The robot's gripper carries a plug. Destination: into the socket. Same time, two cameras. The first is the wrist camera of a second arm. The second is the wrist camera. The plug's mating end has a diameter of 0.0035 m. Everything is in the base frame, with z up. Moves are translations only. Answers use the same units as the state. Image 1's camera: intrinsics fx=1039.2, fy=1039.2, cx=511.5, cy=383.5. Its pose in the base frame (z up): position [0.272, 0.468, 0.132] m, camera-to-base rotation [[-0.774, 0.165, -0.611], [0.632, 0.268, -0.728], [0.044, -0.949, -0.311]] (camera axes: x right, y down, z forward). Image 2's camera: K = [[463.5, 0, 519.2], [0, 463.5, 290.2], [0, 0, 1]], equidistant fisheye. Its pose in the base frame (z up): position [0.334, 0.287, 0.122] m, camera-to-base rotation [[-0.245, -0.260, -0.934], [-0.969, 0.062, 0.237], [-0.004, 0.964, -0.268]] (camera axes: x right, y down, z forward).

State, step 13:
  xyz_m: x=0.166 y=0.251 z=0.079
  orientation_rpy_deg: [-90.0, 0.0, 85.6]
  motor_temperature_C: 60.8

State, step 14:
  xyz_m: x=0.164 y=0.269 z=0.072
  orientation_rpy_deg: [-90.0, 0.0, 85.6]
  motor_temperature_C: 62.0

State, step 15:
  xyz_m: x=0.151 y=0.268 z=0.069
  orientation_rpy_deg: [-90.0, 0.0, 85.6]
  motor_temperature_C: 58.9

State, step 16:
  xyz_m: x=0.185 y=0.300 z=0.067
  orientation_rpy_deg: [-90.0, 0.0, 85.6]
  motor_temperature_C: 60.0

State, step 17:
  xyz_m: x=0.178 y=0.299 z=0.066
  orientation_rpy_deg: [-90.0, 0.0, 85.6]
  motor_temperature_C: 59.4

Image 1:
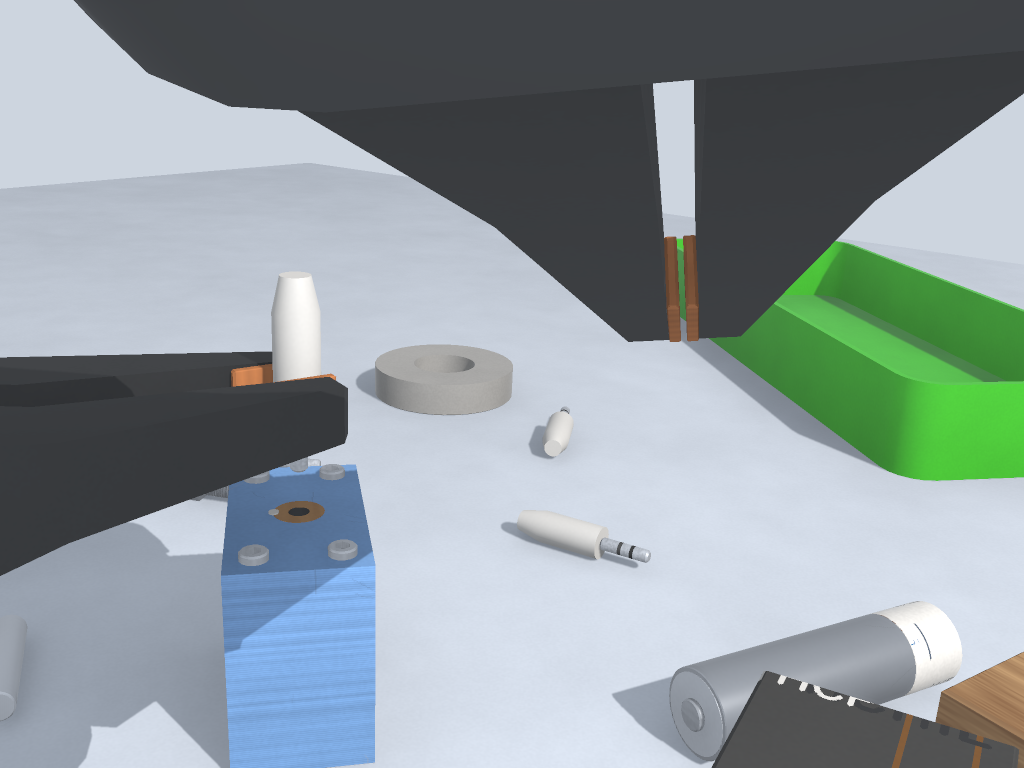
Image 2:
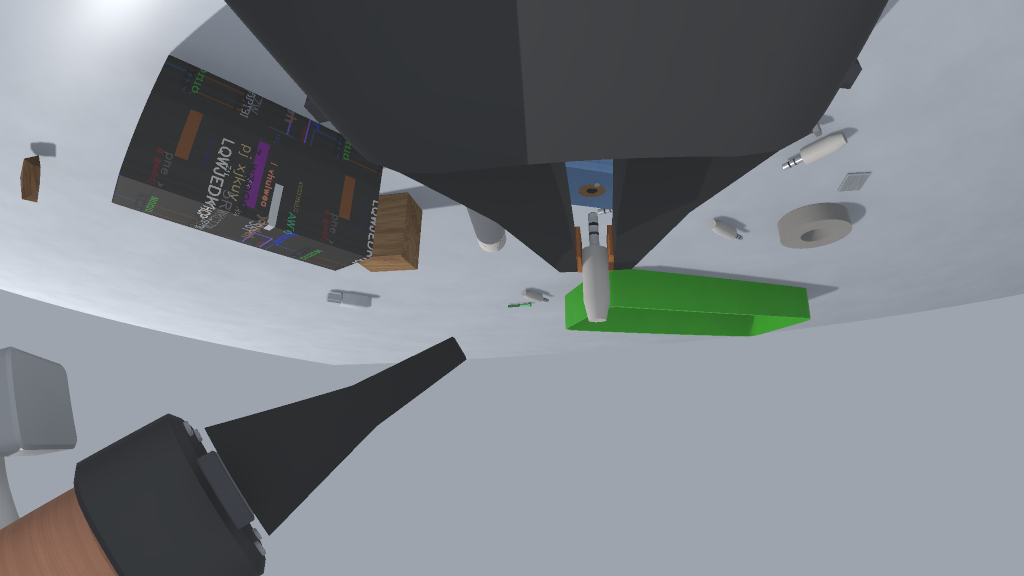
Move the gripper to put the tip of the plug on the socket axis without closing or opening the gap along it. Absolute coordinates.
x=0.178 y=0.299 z=0.066
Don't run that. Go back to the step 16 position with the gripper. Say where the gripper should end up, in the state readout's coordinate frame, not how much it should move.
x=0.185 y=0.300 z=0.067
